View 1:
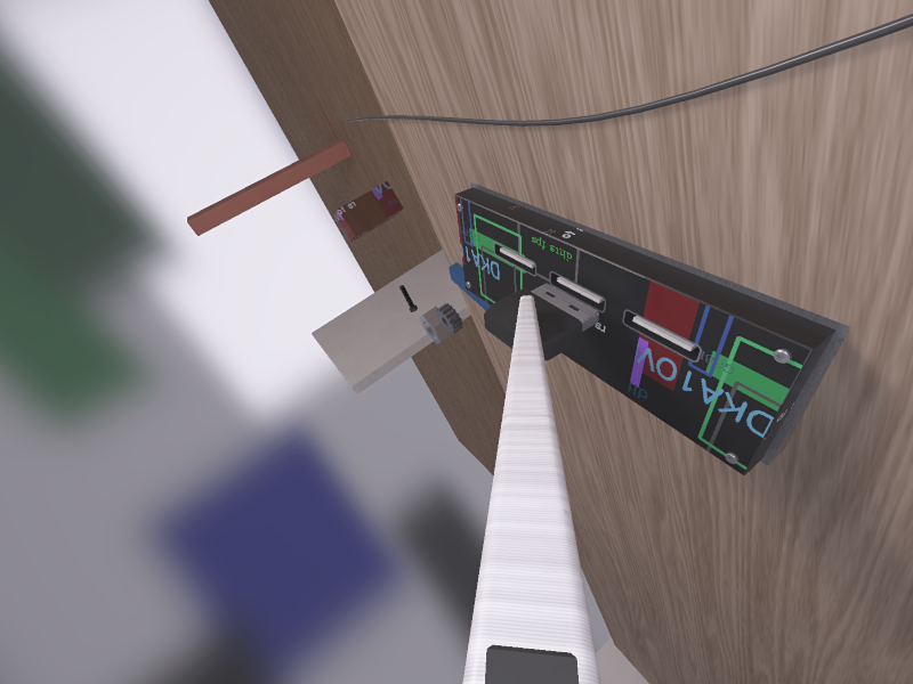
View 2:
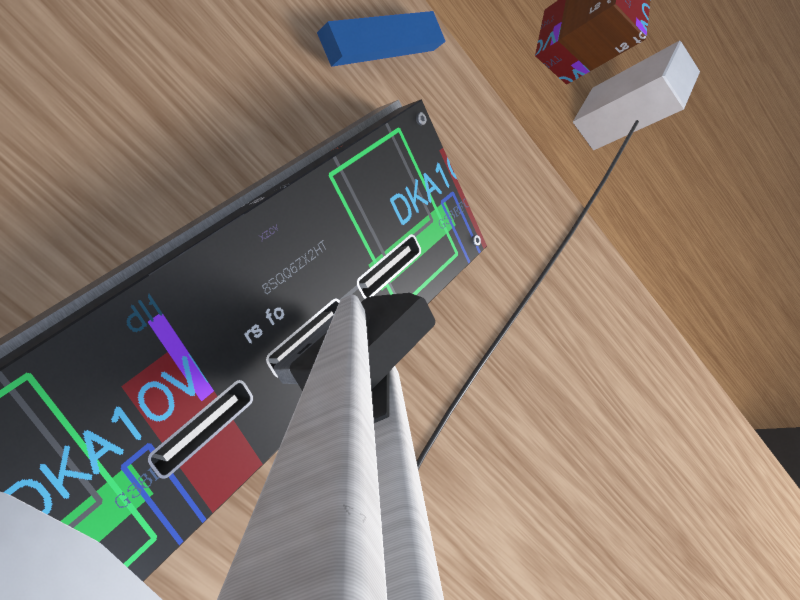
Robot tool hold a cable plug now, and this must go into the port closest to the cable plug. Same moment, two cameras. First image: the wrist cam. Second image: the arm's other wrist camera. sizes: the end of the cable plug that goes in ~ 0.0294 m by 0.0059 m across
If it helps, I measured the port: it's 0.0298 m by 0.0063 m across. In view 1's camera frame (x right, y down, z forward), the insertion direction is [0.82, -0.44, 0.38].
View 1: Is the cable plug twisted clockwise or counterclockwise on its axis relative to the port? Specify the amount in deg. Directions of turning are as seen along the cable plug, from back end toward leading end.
0°

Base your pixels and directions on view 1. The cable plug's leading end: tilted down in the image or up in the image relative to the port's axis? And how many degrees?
0°

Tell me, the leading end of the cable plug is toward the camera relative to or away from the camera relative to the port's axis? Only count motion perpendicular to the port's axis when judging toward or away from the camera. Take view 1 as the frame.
Toward
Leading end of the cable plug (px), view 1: (570, 302)
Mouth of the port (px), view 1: (576, 291)
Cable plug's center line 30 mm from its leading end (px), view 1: (514, 333)
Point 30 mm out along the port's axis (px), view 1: (522, 320)
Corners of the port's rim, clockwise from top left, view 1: (550, 271), (605, 299), (603, 312), (550, 283)
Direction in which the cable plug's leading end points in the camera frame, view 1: [0.82, -0.44, 0.38]
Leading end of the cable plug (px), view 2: (314, 343)
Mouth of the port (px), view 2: (308, 336)
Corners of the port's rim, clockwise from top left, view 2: (266, 358), (336, 299), (346, 316), (277, 376)
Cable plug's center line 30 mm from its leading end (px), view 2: (386, 342)
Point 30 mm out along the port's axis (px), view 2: (377, 334)
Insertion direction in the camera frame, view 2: [-0.69, 0.06, 0.72]
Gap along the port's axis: 7.2 mm
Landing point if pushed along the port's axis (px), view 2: (299, 344)
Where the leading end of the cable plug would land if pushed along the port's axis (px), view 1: (583, 295)
